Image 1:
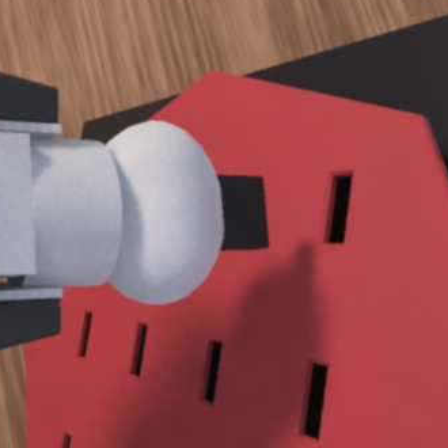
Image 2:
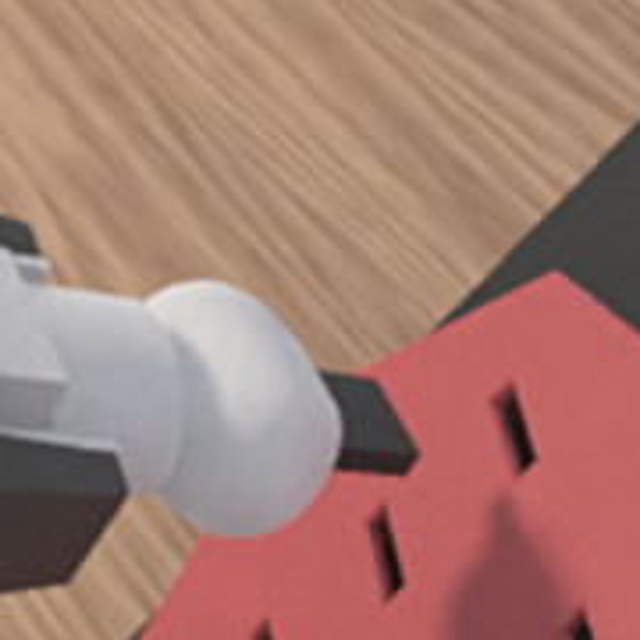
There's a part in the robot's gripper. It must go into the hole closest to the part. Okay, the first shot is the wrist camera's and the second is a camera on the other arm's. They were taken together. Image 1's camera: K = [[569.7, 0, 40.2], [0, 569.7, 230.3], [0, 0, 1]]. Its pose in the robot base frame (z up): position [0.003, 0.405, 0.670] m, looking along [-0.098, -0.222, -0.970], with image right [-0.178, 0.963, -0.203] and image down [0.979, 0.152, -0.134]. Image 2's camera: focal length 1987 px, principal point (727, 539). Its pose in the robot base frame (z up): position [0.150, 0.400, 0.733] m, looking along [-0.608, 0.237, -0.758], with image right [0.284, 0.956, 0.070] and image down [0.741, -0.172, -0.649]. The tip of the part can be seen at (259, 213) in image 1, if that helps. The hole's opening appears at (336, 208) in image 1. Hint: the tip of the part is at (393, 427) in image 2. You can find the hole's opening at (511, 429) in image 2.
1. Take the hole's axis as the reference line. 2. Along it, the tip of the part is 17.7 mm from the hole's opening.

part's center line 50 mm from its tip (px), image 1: (12, 212)
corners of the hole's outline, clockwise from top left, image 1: (330, 174), (350, 172), (341, 243), (321, 242)
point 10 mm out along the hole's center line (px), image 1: (305, 196)
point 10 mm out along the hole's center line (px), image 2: (452, 402)
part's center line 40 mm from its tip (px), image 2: (91, 392)
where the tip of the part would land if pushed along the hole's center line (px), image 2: (501, 474)
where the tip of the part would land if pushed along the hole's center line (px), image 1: (316, 232)
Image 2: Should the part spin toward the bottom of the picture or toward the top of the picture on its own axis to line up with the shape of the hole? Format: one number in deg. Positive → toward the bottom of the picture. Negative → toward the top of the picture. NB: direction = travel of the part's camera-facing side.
6
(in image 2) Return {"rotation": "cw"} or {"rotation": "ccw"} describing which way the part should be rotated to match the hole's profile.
{"rotation": "cw"}
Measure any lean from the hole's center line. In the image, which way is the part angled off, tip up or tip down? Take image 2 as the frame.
Tip up
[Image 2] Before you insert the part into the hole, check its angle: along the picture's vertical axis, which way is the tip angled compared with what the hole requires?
Up
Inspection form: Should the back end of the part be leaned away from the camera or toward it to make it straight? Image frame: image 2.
The back end should be leaned 5° away from the camera.
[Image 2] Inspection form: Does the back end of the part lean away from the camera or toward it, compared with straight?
The back end leans 5° toward the camera.
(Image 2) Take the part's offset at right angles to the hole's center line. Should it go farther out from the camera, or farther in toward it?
Farther out from the camera, 2.0 mm.
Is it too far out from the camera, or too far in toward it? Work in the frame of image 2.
Too far in toward the camera, 2.0 mm.
